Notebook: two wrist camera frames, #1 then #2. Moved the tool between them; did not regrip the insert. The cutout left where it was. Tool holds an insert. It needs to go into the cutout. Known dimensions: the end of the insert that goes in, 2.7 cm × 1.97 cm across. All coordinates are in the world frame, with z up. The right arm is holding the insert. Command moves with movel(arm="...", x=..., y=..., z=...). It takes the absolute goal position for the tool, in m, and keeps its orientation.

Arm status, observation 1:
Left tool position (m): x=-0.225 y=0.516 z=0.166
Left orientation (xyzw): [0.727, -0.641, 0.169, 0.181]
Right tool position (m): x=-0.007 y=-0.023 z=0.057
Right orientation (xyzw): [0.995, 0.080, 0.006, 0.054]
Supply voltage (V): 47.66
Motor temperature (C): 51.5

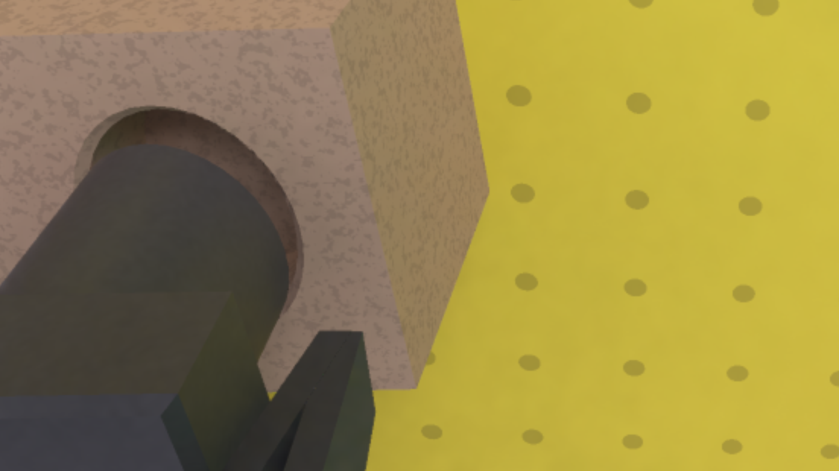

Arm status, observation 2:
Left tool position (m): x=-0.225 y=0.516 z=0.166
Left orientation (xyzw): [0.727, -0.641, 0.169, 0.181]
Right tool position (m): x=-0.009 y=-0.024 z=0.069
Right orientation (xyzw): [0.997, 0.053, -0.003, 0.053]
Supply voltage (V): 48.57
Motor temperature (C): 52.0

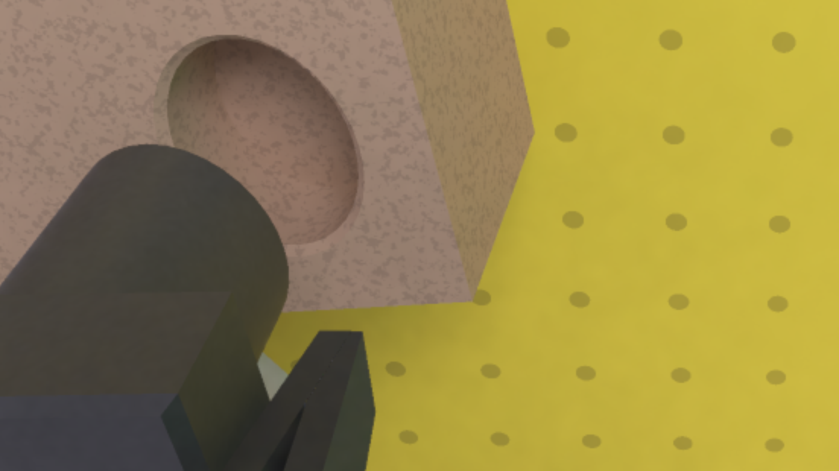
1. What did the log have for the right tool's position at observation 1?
x=-0.007 y=-0.023 z=0.057
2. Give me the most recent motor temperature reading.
52.0 C
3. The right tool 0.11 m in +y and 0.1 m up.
movel(arm="right", x=-0.009, y=0.086, z=0.169)
